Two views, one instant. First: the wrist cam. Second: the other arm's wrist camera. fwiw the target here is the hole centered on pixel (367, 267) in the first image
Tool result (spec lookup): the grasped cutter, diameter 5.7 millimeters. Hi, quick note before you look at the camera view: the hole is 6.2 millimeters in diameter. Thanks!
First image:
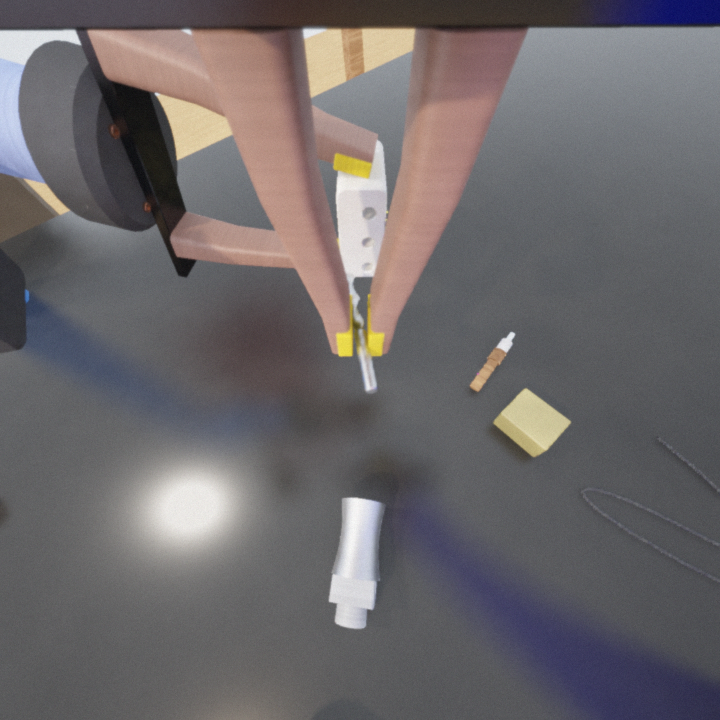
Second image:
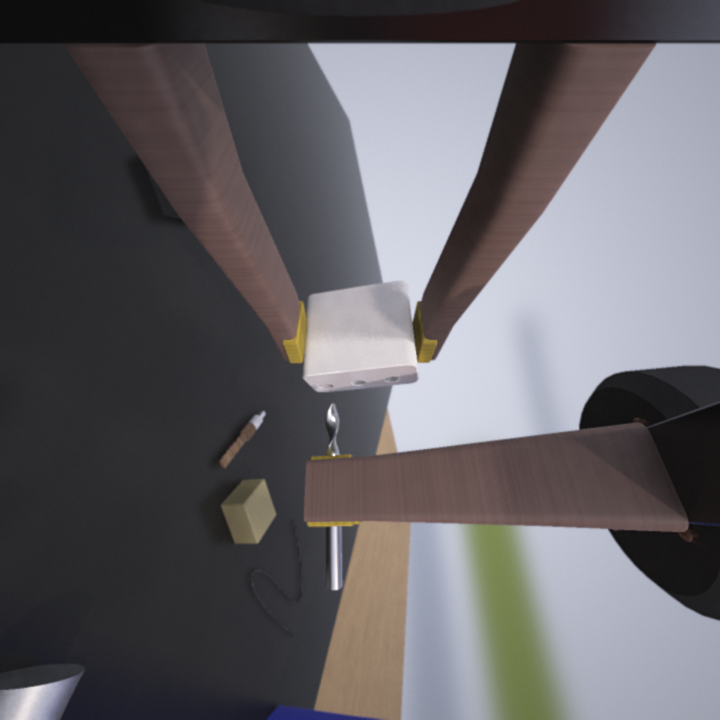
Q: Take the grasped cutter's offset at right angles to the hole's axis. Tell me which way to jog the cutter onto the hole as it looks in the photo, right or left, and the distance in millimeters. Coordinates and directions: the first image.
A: Right, 10 millimeters

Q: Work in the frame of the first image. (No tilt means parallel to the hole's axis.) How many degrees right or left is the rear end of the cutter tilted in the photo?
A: 9° right.

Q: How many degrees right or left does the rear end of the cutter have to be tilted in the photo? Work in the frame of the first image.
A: 9° left.

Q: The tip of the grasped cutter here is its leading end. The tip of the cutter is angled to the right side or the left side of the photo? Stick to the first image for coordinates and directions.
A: It is angled to the left side.

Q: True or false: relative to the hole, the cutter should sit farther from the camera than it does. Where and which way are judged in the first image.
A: True

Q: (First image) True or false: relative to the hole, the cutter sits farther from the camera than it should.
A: False

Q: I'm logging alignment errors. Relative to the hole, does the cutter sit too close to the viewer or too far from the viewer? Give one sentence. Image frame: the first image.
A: It sits too close to the viewer.
